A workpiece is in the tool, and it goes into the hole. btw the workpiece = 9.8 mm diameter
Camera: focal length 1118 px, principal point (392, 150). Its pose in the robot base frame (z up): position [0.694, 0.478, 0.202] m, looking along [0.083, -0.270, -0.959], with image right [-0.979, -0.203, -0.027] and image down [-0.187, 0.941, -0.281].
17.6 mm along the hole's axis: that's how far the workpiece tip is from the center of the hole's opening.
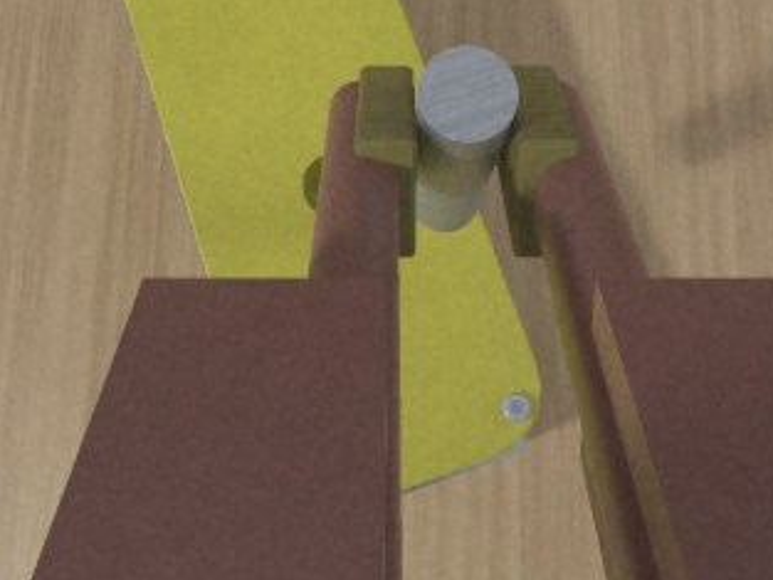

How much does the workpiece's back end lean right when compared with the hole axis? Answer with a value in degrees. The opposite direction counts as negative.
-3
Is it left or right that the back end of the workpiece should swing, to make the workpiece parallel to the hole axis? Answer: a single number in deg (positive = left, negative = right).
-3
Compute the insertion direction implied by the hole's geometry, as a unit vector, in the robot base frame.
[0.09, 0.05, -0.99]
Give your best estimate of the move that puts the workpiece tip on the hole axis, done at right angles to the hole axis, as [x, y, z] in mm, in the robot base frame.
[15.6, -3.6, 1.2]
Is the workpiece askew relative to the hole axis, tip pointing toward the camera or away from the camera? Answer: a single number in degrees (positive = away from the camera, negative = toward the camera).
5
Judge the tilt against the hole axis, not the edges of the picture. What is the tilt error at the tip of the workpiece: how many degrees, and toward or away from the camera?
5° away from the camera
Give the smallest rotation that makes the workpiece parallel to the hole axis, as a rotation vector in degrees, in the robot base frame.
[5, -3, 0]
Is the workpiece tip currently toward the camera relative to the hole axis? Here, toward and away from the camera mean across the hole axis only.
Yes
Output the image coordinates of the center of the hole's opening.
(336, 185)
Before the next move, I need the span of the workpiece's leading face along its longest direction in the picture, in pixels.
71 px
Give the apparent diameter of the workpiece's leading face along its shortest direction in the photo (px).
68 px
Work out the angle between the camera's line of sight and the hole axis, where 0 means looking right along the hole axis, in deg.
17°
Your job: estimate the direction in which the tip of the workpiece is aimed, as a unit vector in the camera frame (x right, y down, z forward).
[0.00, 0.25, 0.97]
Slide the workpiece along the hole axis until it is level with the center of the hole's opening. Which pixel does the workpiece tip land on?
(431, 229)
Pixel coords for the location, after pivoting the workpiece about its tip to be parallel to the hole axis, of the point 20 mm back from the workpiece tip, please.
(464, 152)
